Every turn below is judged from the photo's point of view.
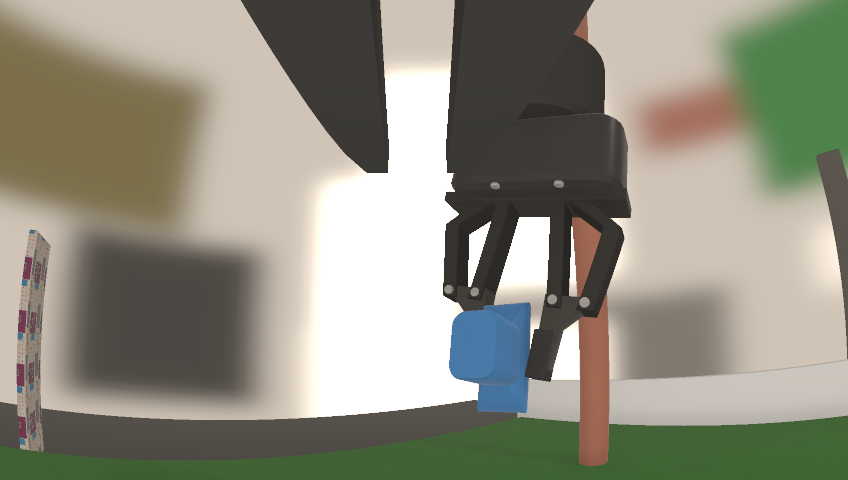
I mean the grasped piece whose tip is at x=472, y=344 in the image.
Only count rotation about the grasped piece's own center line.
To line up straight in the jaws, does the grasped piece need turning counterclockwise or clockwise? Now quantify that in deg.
10.3° clockwise

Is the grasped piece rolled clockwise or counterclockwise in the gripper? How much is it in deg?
10.3° counterclockwise
